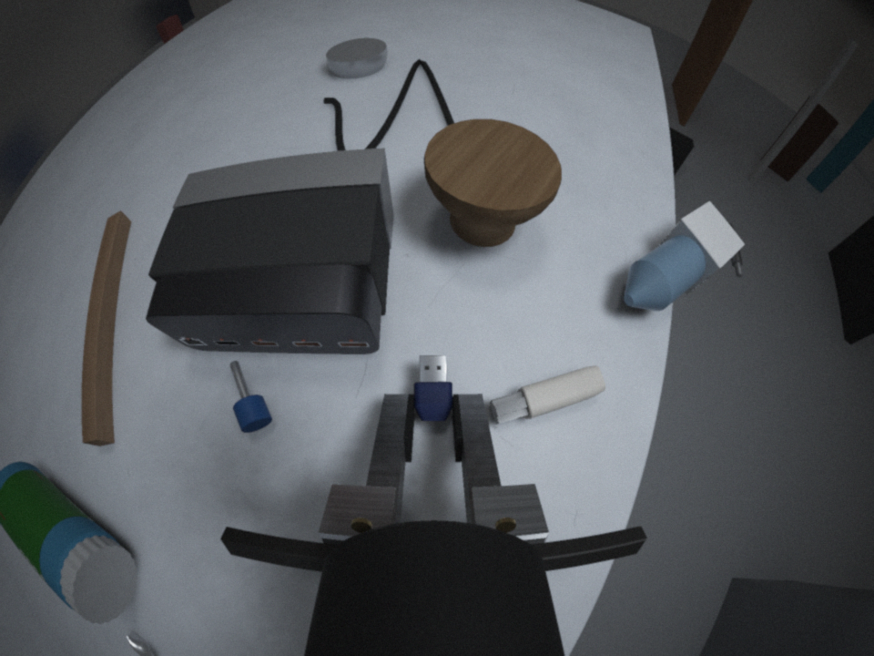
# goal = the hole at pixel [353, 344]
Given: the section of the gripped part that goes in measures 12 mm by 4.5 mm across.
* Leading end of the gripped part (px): (432, 355)
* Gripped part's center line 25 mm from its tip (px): (433, 411)
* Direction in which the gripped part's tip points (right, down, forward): [-0.01, -0.98, 0.19]
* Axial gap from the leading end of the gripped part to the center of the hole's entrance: 5.3 mm
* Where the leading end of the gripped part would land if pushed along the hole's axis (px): (432, 344)
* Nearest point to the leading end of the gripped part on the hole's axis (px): (352, 355)
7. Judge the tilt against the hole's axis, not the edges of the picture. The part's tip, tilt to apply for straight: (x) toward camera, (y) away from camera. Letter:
y
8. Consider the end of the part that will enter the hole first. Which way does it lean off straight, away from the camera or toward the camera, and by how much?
Toward the camera, 10°
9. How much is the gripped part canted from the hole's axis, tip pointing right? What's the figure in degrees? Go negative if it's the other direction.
-2
